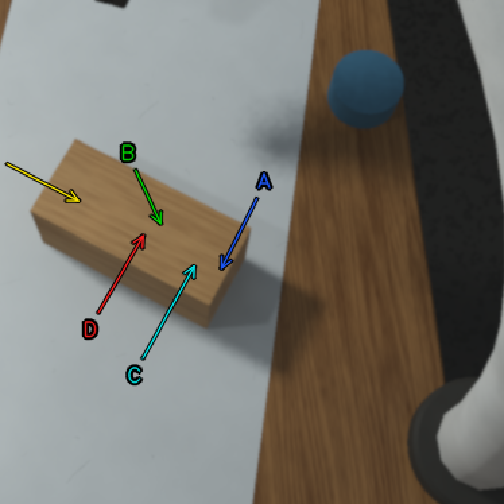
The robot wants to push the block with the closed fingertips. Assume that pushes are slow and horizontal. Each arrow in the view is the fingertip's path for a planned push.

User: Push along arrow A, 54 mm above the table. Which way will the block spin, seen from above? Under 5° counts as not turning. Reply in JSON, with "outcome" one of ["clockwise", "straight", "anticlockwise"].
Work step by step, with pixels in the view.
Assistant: The push goes from [256, 198] to [221, 268].
In the view, it goes mostly down.
The center of mass is at [142, 235]. Projected to the push's height, it's at [141, 226].
The push's line passes right of the center of mass.
Pushing down, right of the center of mass, turns it clockwise.
Answer: {"outcome": "clockwise"}
